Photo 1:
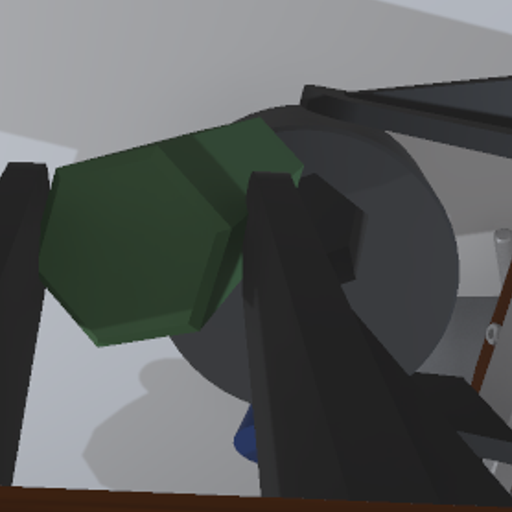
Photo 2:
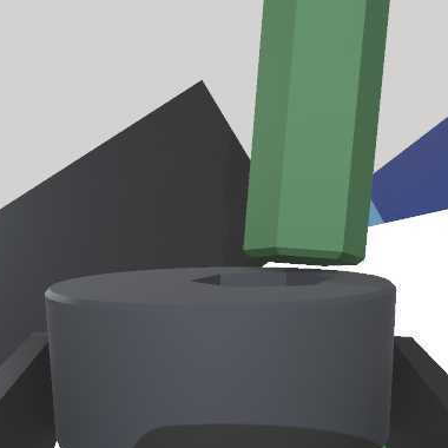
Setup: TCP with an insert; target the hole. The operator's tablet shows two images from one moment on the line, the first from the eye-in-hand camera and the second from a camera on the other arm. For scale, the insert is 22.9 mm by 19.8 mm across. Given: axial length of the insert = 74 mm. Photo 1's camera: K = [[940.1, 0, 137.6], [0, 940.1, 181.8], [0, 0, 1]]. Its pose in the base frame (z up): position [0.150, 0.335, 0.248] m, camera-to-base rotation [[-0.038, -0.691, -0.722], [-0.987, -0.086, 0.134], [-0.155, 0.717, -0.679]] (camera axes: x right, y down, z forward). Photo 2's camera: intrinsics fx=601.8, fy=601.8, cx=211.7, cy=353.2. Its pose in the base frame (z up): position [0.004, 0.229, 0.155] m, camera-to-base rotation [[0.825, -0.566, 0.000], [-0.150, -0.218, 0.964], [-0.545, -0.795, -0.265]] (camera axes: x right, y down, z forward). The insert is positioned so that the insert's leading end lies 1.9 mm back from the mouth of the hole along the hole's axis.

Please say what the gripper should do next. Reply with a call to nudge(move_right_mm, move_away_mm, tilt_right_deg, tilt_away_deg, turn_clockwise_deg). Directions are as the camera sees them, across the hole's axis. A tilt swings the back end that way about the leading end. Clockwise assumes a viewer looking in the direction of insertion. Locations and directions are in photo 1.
nudge(11.5, 11.1, 7, 7, -8)
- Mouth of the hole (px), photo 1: (303, 237)
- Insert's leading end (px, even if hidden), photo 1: (241, 177)
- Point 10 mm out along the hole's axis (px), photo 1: (304, 254)
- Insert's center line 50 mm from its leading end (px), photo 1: (176, 217)
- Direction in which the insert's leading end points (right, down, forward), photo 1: [0.27, -0.11, 0.96]
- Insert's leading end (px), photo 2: (303, 261)
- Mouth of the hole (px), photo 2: (262, 279)
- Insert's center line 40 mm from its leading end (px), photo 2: (322, 41)
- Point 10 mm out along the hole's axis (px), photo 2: (262, 218)
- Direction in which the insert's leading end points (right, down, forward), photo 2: [-0.08, 0.99, 0.08]
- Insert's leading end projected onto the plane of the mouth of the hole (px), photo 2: (303, 271)
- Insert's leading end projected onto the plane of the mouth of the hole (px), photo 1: (242, 175)
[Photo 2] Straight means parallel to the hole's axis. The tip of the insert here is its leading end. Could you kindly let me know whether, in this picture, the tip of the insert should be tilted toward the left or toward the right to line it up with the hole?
The tip should be tilted toward the right.
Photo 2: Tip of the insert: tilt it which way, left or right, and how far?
4° to the right
